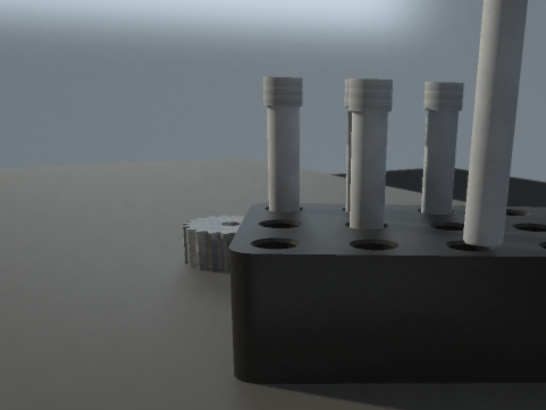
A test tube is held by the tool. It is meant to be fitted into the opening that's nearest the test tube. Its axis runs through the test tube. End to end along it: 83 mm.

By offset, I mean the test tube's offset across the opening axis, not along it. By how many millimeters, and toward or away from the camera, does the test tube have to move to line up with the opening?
5 mm away from the camera.

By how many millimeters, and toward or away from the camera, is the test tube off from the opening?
5 mm toward the camera.

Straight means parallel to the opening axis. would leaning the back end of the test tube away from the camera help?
no

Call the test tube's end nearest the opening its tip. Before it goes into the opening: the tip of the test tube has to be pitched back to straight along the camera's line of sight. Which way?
Away from the lens

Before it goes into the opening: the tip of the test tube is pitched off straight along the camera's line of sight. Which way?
Toward the lens

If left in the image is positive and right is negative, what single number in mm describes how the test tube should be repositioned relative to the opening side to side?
+4 mm

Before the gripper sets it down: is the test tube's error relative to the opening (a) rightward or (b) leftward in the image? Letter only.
a

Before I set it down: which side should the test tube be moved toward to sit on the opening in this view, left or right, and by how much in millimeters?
Left, 4 millimeters
